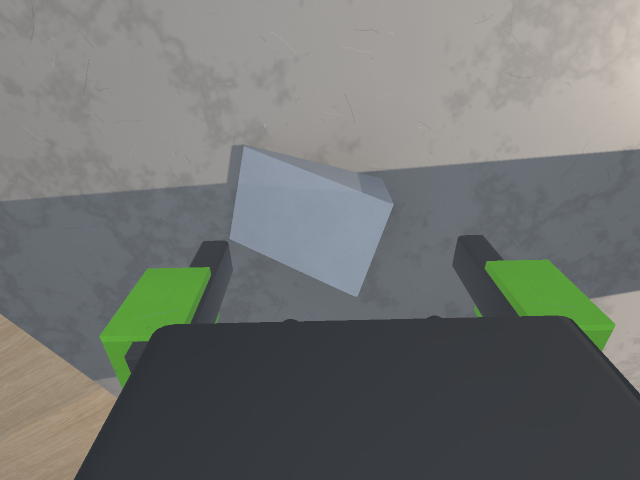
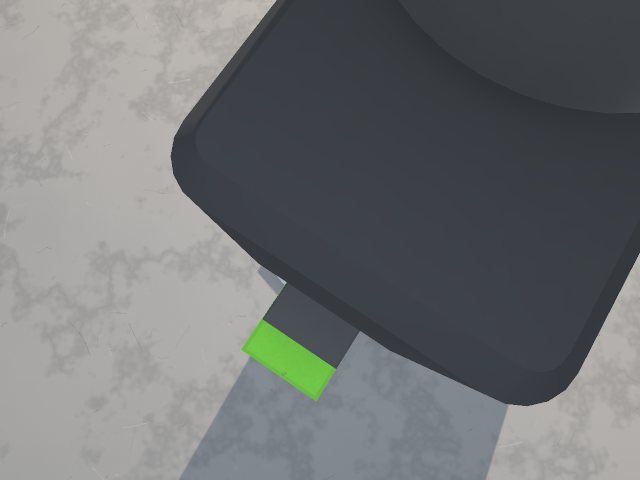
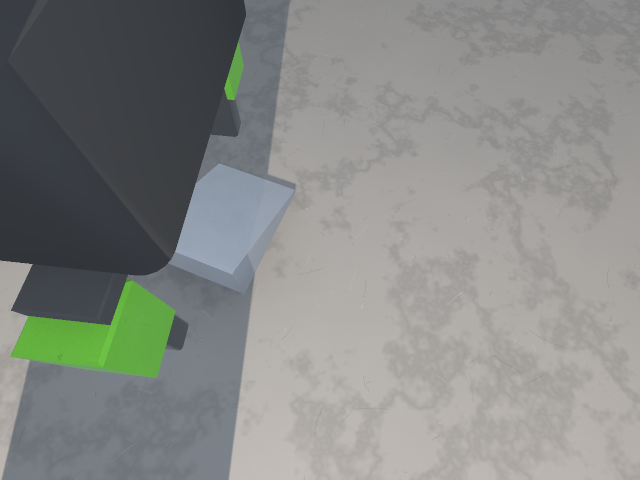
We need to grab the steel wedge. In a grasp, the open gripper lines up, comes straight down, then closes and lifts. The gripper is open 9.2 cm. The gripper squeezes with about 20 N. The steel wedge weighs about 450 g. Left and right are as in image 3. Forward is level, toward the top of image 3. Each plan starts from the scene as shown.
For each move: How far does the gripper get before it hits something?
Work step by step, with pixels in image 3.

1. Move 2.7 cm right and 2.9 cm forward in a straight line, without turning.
Path of the gripper's tip: (199, 217) to (263, 163)
Height above the table: 4.1 cm to 4.1 cm
Nothing is in the way.
Answer: All the way

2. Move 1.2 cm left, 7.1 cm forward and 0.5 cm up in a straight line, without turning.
Path of the gripper's tip: (199, 217) to (191, 89)
Height above the table: 4.1 cm to 4.6 cm
Nothing is in the way.
Answer: All the way
